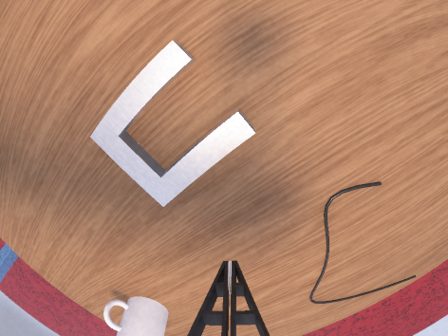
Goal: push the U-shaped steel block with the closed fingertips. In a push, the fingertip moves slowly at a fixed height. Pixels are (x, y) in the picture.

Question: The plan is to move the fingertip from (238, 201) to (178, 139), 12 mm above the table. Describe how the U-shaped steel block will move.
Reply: It slides, and turns counterclockwise by about 10° (seen from above).
